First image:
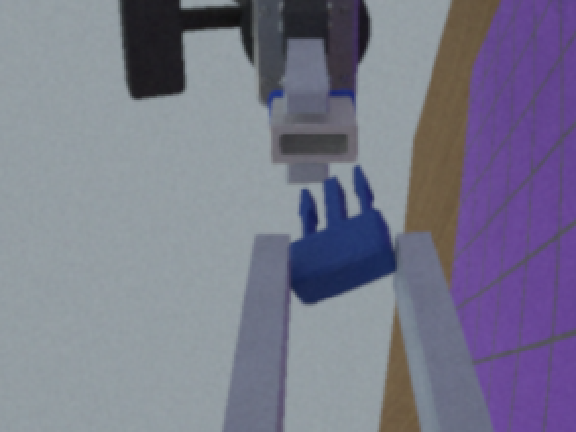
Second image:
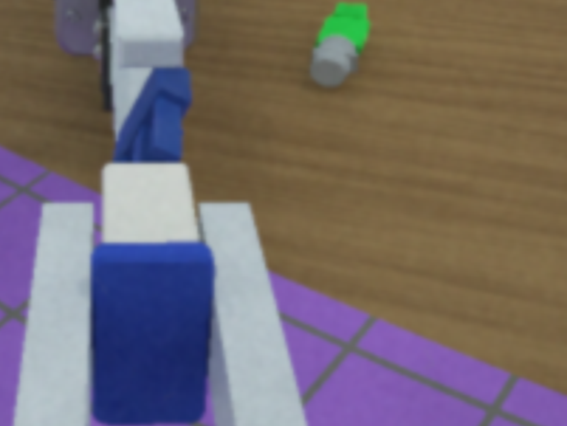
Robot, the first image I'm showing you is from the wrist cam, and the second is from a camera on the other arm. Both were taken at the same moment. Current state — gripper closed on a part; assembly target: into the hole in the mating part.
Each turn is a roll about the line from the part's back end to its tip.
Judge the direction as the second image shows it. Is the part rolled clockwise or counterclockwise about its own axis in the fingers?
Clockwise
